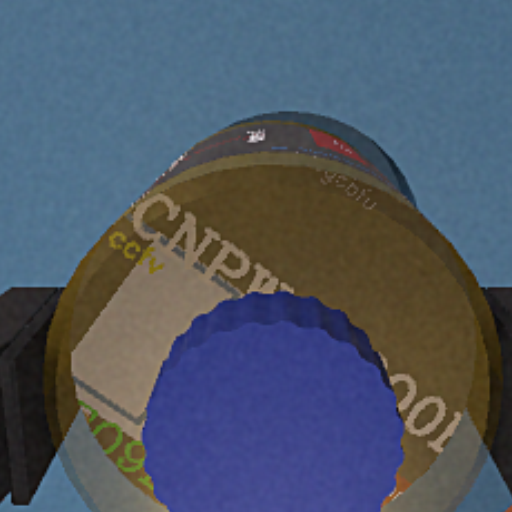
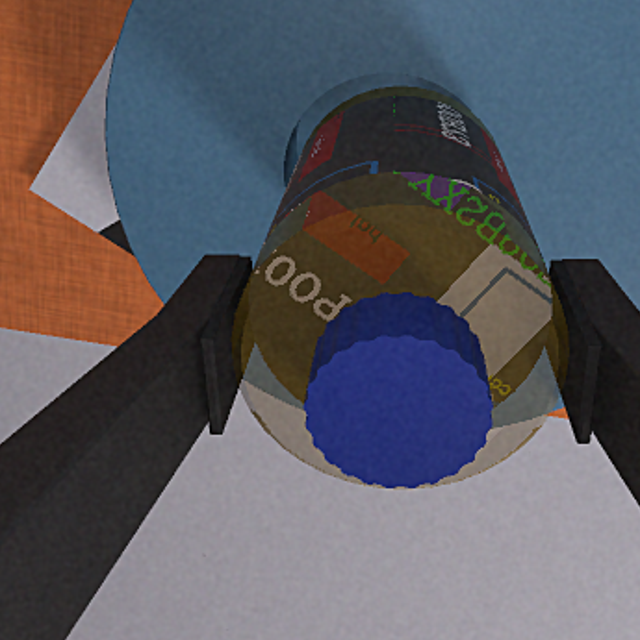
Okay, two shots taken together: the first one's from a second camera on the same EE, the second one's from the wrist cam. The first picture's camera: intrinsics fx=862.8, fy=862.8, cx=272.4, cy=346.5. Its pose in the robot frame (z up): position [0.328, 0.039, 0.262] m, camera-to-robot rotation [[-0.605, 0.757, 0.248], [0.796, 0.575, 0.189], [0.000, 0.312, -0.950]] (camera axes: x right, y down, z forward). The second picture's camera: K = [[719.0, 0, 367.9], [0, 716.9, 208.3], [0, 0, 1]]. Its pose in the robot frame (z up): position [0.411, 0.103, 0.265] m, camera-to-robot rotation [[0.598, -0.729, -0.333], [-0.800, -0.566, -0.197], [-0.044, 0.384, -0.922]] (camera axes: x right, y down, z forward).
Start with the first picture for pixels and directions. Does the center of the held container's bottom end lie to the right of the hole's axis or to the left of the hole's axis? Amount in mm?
3.3 mm left

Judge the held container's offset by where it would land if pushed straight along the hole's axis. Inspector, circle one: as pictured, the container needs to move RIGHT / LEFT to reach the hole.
Right

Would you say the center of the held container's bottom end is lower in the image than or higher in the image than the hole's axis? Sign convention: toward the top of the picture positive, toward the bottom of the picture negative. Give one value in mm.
0.1

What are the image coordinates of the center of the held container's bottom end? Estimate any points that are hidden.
(272, 256)

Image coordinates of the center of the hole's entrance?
(288, 249)

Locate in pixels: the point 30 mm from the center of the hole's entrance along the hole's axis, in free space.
(291, 283)

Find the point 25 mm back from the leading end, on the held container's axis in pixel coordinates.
(272, 285)

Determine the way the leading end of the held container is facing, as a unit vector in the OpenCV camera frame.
[0.00, -0.31, 0.95]

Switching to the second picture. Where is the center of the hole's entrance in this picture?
(388, 176)

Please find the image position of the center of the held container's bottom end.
(400, 186)

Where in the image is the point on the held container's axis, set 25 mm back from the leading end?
(399, 224)

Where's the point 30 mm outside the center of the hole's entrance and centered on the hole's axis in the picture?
(385, 220)

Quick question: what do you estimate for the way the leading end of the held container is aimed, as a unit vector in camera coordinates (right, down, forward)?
[0.04, -0.38, 0.92]

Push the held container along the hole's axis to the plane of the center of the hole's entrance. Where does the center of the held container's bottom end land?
(400, 177)

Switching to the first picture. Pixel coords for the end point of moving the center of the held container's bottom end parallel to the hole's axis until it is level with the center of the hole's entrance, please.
(272, 249)

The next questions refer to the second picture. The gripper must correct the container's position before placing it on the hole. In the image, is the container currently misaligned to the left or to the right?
To the right
